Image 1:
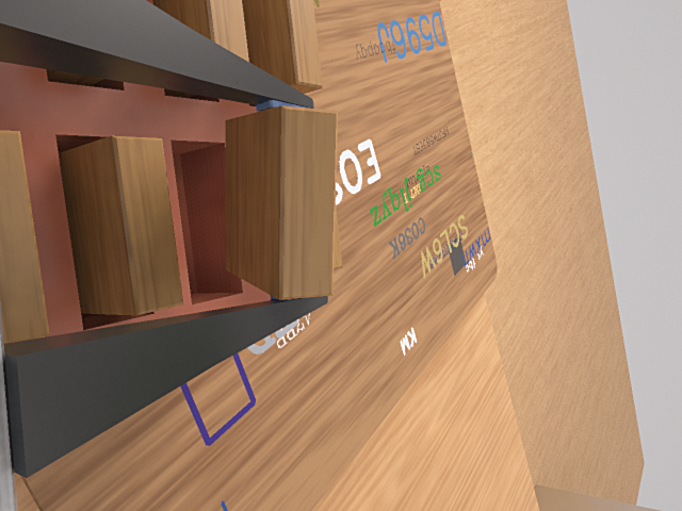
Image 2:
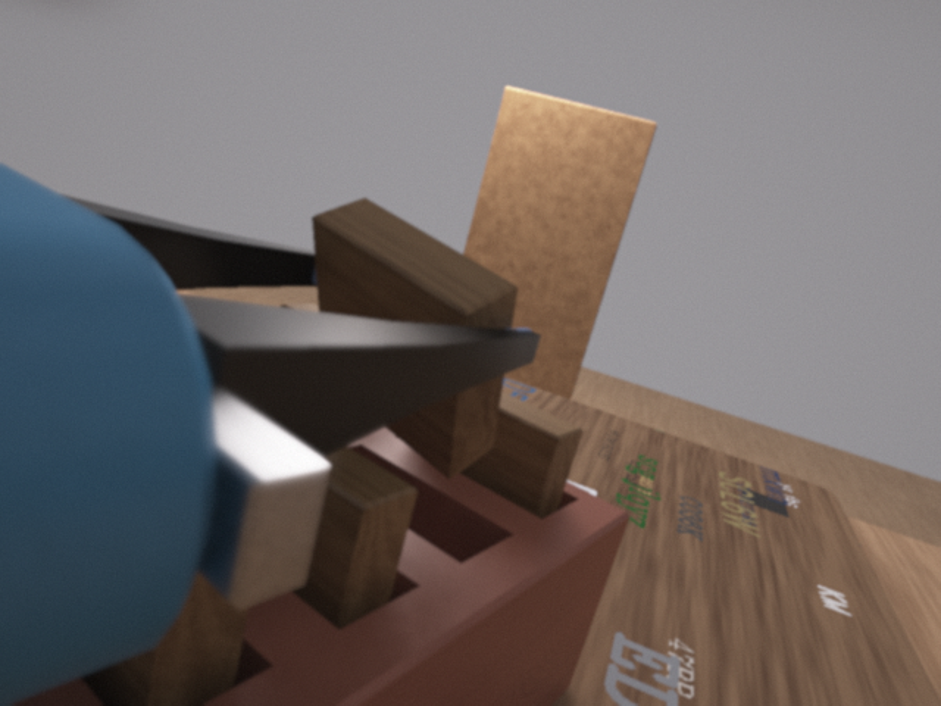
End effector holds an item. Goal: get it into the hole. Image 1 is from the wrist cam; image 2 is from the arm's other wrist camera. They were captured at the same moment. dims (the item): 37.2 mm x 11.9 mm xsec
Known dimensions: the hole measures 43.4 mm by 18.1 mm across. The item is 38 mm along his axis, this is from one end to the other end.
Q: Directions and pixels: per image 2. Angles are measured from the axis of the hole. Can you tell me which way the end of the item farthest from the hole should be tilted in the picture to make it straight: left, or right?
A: Right

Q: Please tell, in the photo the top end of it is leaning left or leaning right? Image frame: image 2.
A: left

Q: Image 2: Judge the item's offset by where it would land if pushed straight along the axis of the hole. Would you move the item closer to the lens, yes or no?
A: Yes

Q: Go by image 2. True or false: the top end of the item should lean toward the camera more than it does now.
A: False

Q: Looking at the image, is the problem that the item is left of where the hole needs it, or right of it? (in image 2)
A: It's left of it.

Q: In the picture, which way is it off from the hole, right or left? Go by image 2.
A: left

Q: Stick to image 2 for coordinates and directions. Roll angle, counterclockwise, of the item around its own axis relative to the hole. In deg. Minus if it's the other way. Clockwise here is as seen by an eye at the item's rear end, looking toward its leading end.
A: -3
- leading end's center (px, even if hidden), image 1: [247, 196]
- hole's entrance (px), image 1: [208, 220]
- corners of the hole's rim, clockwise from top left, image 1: [170, 139], [224, 142], [243, 292], [191, 304]
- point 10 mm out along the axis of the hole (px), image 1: [233, 217]
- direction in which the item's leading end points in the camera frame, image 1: [-0.47, -0.13, 0.87]
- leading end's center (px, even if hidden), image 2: [404, 413]
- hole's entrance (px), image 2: [404, 495]
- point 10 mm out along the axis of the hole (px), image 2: [415, 451]
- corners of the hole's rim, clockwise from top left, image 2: [300, 459], [361, 444], [514, 534], [461, 563]
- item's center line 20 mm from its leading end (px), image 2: [407, 334]
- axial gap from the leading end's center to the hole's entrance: 16 mm
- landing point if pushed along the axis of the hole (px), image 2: [387, 485]
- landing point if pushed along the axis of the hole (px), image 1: [206, 203]

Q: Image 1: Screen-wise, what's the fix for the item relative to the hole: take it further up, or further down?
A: Take it further down on the screen.

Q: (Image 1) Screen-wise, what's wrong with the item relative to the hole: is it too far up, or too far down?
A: It's too far up on the screen.
